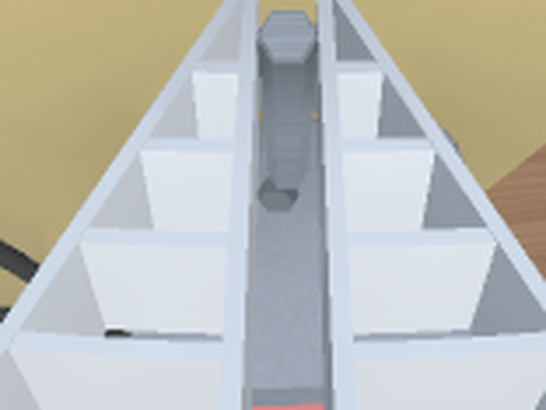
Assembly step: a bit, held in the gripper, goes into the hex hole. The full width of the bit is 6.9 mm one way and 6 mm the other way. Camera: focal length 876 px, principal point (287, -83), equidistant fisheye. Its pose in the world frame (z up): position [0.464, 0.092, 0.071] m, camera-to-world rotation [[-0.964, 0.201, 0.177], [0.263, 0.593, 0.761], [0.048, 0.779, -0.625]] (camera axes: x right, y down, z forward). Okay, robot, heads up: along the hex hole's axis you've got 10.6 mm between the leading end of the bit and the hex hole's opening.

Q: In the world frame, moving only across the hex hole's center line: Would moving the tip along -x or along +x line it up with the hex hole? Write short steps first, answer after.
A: Move right ≈ -1.1 mm, along [-0.93, 0.31, 0.18]
Move farther from the camera ≈ -0.2 mm, along [-0.17, 0.06, -0.98]
x: -1.1 × -0.93 + -0.2 × -0.17 = 1.1 mm
Answer: +x

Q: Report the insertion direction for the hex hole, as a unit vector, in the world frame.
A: [0.32, 0.95, 0.00]

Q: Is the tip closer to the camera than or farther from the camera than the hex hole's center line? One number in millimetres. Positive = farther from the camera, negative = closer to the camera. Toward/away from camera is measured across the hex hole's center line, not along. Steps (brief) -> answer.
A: Tip at (287, 171), hex hole at (277, 194)
Gap along the axis ≈ 10.6 mm
Pushed straight in, it lands at (284, 194)
Its miss has a component of 1.0 px farther from the camera
Scale that way ≈ 5.26 px/mm
Offset = 1.0 / 5.26 = 0.2 mm
Answer: +0.2

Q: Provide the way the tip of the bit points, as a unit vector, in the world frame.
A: [0.26, 0.96, -0.12]

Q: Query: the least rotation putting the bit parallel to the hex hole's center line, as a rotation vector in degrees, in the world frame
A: [7, -2, -4]

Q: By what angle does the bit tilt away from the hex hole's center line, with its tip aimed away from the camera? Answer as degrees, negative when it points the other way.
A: +8

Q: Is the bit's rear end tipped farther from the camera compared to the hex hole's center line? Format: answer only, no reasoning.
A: No
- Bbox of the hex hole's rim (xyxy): [256, 176, 298, 212]
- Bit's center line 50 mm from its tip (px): (287, 55)
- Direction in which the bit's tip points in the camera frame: [0.00, 0.53, 0.85]
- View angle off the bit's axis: 15°
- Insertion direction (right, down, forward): [-0.06, 0.63, 0.78]
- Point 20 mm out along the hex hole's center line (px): (283, 148)
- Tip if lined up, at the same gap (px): (280, 171)
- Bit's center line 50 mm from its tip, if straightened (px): (313, 7)
